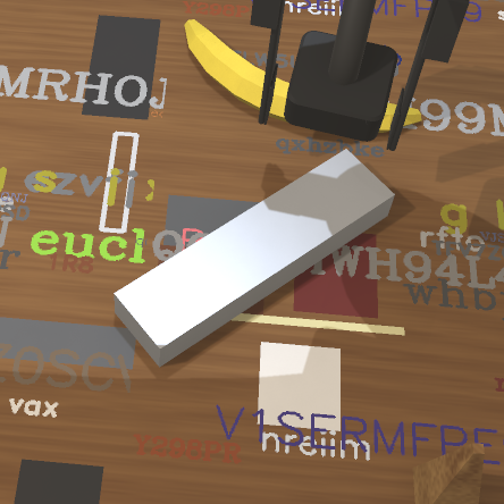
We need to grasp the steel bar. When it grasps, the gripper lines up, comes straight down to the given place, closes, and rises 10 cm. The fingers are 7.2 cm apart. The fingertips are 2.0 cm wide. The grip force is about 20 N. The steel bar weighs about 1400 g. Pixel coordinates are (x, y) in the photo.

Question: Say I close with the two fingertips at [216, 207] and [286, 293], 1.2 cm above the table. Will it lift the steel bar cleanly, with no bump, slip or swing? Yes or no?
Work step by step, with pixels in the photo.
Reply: Way in: clear.
The fingers overlap it by 1.1 cm from their tips.
Width at the pads: 4.4 cm
Once gripped, the pads press on it head-on.
Weight: about 1400 g
Center of mass: [257, 252], 0.2 cm horizontally from the middle of where it's gripped
The pads can hold that.
Answer: Yes
